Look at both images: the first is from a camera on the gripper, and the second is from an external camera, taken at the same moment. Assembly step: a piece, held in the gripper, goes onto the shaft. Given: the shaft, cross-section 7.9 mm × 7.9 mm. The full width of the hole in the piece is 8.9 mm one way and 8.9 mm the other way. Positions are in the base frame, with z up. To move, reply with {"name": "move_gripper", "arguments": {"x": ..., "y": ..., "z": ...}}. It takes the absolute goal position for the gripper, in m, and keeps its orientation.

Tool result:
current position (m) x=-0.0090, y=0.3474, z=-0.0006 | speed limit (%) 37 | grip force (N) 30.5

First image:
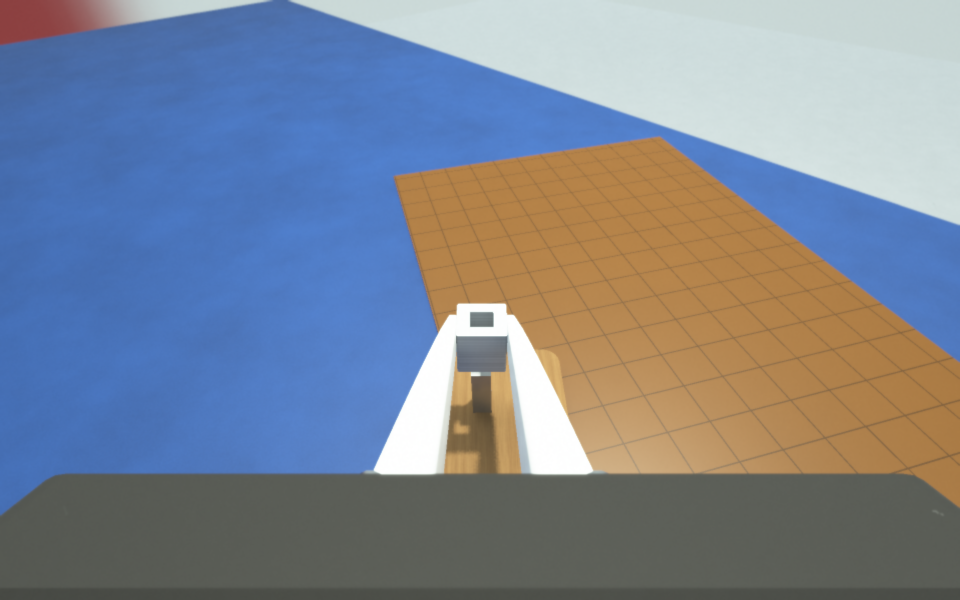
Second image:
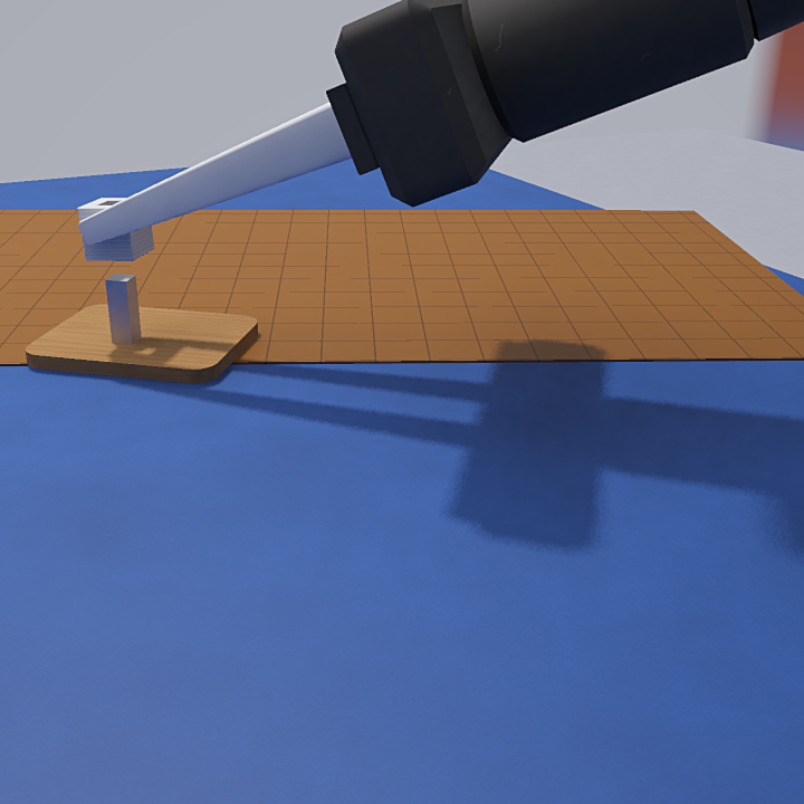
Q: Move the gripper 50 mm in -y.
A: {"name": "move_gripper", "arguments": {"x": -0.0090, "y": 0.2974, "z": -0.0006}}
